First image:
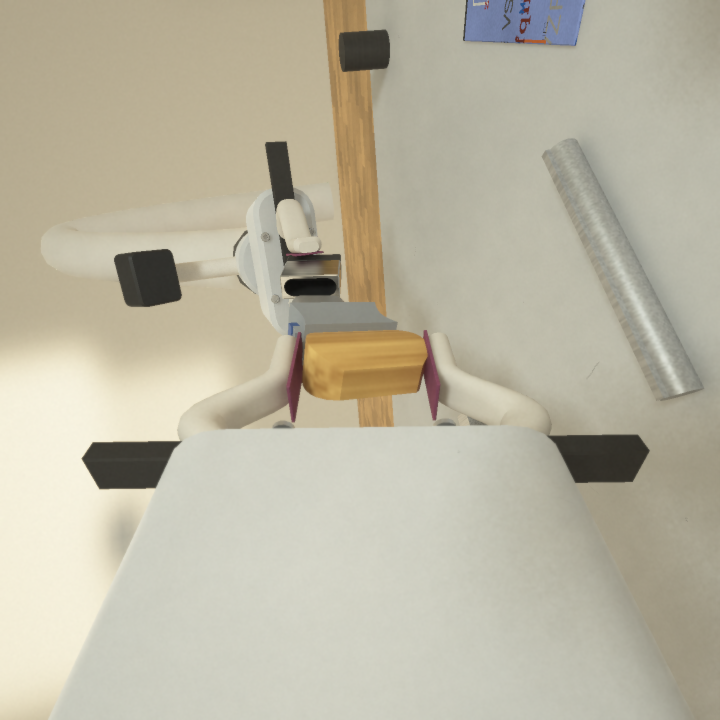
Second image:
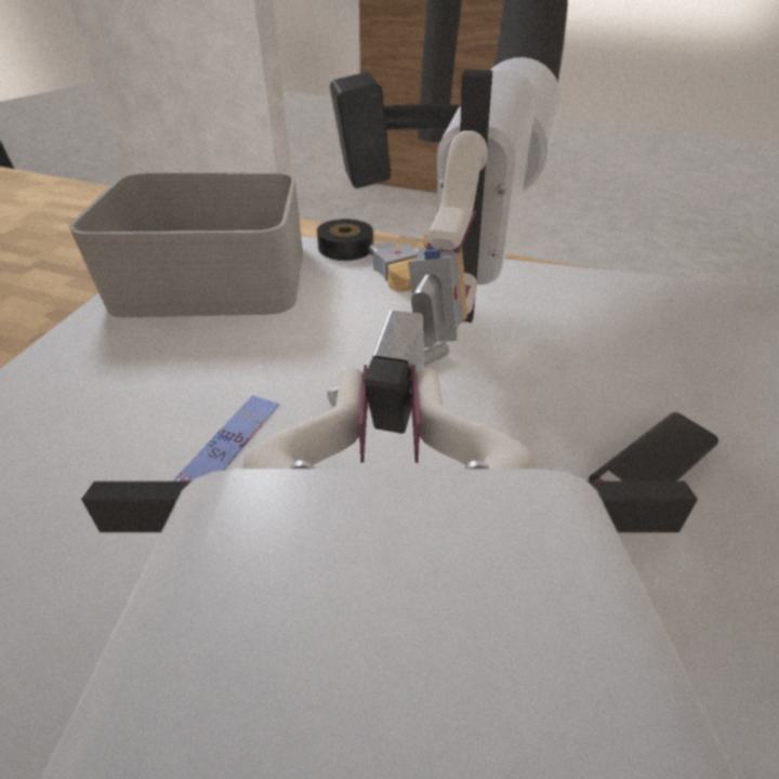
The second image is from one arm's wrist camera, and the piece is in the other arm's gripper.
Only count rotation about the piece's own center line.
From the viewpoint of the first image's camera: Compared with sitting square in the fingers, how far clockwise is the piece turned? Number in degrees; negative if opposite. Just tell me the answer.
+9.8
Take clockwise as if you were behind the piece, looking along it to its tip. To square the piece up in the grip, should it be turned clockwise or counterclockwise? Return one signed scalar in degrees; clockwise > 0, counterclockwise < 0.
-9.8
